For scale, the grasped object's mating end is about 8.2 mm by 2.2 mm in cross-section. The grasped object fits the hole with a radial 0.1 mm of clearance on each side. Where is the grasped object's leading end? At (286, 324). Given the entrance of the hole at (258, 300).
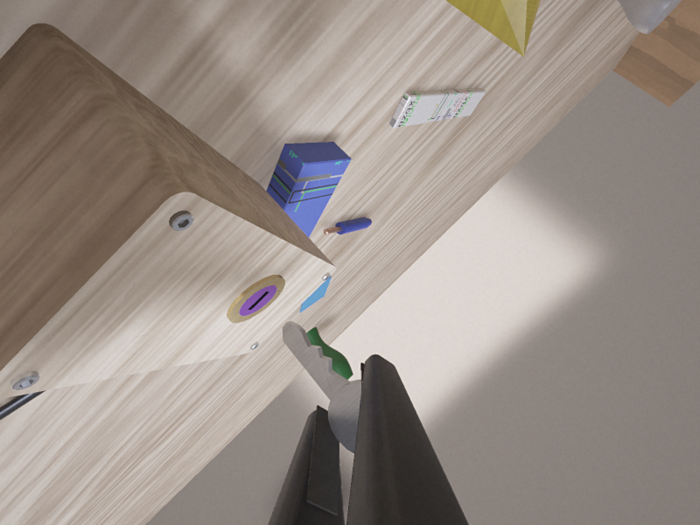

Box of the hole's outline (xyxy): [247, 291, 269, 309]
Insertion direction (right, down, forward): [-0.66, -0.70, 0.27]
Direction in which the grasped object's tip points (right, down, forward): [-0.66, -0.70, 0.27]
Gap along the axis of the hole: 13.0 mm
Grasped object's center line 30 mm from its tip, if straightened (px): (352, 404)
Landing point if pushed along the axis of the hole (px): (261, 292)
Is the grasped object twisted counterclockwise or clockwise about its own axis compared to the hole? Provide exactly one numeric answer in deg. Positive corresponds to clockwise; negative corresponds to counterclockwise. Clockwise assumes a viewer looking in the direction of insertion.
-16
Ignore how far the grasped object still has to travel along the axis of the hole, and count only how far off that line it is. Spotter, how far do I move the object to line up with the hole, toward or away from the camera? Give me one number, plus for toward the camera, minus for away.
-4.0 mm
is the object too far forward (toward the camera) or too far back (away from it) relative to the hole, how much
too far forward, 4.0 mm
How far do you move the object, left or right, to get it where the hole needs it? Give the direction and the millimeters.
2.2 mm left
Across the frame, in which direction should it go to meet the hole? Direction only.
left
